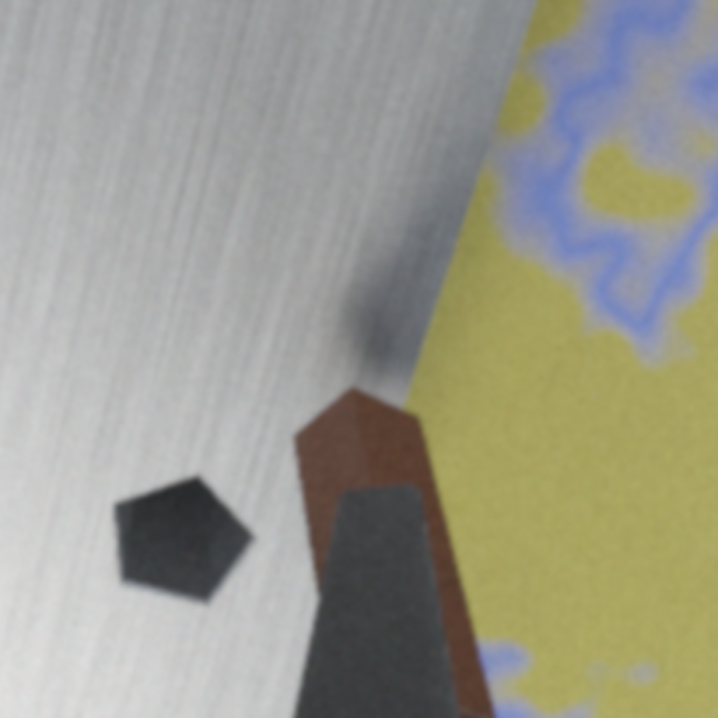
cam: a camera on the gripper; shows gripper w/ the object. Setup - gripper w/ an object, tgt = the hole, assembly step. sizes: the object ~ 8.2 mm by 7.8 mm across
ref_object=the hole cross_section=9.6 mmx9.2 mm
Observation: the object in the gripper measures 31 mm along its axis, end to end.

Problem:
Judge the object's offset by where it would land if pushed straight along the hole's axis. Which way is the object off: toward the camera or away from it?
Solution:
Toward the camera, 10.0 mm.
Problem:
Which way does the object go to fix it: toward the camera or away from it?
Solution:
Away from the camera, 10.0 mm.
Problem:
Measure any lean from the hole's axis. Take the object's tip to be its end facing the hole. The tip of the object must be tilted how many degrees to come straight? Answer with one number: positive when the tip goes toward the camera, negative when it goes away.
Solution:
-6°
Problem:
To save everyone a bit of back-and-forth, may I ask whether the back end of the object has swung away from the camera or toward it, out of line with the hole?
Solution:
Away
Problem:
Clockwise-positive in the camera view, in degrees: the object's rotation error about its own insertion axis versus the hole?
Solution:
-23°
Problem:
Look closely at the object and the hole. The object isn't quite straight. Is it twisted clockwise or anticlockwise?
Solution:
anticlockwise
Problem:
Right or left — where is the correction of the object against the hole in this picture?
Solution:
Left
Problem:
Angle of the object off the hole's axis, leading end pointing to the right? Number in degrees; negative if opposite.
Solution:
-4
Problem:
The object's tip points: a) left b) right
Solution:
a
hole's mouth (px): [179, 541]
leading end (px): [358, 442]
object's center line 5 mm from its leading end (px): [366, 484]
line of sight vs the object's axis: 32 deg
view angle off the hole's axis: 28 deg
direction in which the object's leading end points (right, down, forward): [-0.11, -0.56, 0.82]
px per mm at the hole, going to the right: 14.8
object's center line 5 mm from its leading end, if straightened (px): [360, 476]
